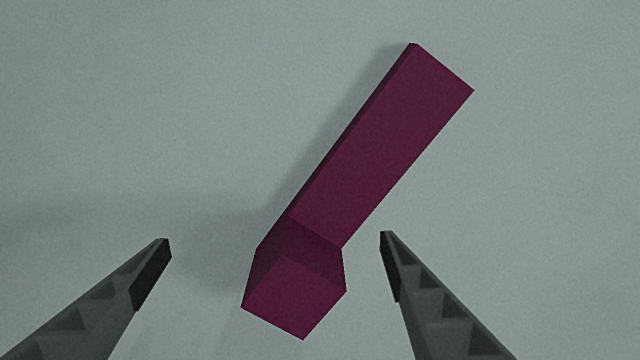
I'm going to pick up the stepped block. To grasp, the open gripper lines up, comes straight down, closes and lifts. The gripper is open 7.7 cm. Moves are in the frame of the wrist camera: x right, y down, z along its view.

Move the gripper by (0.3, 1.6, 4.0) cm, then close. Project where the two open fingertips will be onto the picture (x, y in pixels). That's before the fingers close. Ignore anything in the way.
(211, 266) and (373, 260)

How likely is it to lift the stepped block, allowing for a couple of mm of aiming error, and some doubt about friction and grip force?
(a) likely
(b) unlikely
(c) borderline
c
